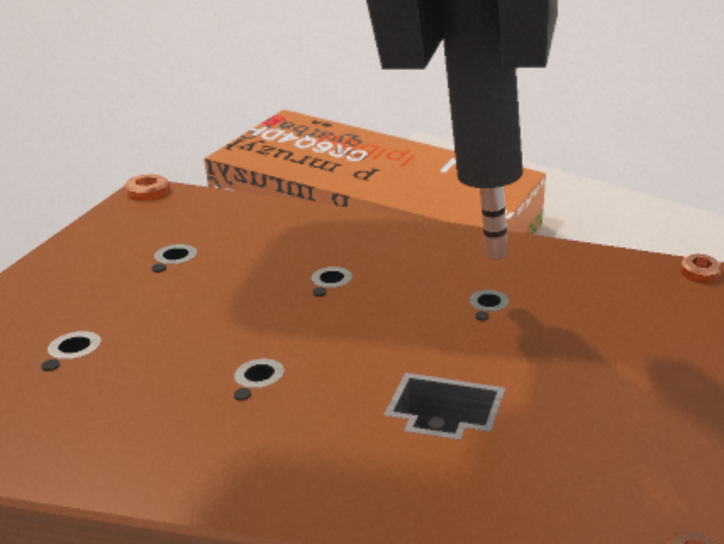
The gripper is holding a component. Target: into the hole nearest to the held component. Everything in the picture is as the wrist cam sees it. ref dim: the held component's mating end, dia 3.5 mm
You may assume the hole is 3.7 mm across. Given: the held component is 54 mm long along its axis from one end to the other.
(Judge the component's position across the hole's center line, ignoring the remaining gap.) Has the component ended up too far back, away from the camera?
Yes
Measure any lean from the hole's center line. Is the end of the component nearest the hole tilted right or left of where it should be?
right
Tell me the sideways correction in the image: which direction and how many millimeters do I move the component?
Left, 0.9 mm
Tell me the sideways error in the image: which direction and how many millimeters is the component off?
Right, 0.9 mm
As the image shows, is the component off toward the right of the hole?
Yes
